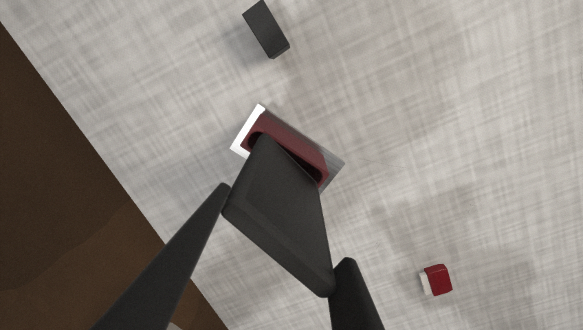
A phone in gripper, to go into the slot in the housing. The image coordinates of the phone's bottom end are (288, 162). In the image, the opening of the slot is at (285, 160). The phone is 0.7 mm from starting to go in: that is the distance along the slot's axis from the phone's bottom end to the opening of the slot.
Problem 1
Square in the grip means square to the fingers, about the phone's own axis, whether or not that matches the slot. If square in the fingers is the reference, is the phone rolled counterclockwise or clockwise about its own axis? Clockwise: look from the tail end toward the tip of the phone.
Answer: Clockwise

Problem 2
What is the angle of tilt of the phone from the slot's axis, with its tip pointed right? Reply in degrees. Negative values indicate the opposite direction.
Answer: 1

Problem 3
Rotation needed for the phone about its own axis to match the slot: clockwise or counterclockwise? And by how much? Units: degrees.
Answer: 11° counterclockwise

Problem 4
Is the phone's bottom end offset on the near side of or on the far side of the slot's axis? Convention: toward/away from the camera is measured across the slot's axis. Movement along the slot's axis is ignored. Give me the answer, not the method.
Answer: Far side
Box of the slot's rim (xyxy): [244, 128, 325, 189]
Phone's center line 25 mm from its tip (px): (287, 174)
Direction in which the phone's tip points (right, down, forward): [0.01, -0.33, 0.94]
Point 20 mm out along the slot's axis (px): (284, 169)
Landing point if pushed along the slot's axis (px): (288, 162)
